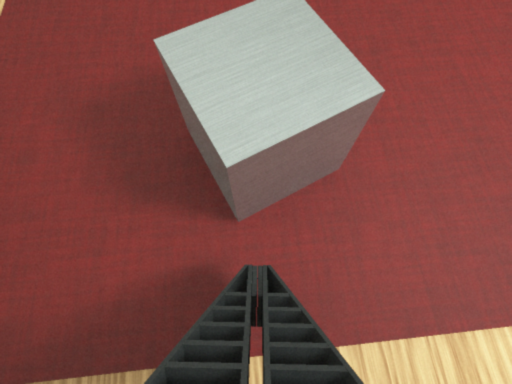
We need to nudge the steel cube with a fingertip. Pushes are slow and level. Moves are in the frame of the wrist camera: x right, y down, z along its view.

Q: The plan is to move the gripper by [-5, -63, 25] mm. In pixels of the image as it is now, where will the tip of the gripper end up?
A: [248, 138]

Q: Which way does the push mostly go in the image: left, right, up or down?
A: up

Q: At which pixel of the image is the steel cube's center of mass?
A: [262, 115]

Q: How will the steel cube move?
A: It slides, and turns clockwise by about 25° (seen from above).
